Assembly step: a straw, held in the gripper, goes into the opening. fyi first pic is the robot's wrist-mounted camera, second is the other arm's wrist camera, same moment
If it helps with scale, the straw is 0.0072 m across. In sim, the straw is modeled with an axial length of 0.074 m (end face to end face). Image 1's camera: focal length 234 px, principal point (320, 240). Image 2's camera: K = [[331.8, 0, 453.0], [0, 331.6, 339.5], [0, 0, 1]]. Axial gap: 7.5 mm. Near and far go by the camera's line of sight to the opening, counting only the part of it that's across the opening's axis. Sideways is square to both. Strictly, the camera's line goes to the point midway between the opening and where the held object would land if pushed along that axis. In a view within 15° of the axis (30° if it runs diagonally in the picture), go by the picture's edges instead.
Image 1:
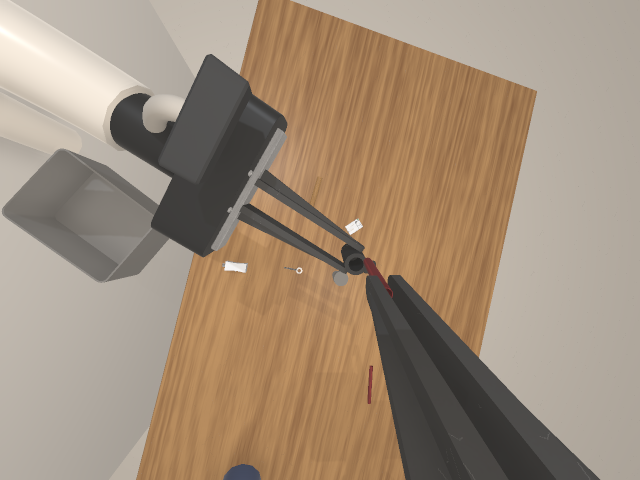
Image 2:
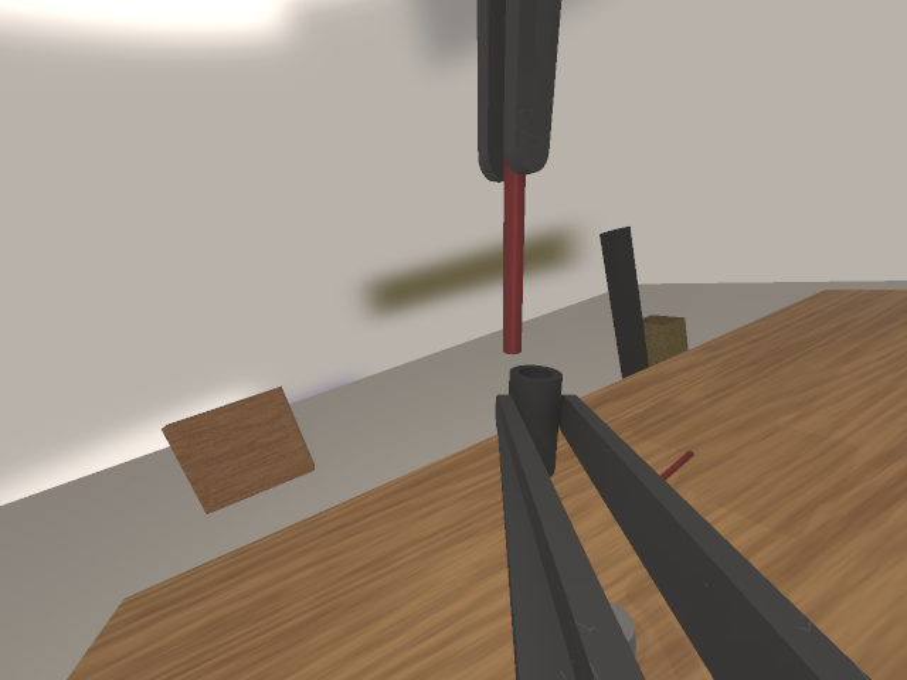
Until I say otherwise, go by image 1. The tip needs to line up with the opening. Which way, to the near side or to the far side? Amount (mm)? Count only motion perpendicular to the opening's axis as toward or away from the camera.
0.4 mm to the far side

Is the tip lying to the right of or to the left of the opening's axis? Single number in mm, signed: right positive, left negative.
9.7

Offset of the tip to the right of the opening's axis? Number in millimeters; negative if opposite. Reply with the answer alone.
9.7

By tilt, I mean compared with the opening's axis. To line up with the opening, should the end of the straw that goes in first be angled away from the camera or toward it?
toward

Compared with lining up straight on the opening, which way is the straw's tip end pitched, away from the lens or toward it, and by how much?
Away from the lens, 7°

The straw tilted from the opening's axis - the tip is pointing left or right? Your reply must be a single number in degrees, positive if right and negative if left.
1
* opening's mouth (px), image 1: (356, 264)
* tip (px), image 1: (367, 261)
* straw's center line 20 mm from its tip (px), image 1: (371, 267)
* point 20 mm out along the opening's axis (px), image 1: (359, 272)
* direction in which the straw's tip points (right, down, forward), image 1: [0.08, -0.13, 0.99]
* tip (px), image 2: (512, 351)
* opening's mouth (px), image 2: (535, 372)
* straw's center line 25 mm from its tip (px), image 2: (513, 288)
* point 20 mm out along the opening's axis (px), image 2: (538, 321)
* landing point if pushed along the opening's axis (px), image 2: (511, 369)
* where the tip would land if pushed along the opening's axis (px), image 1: (366, 259)
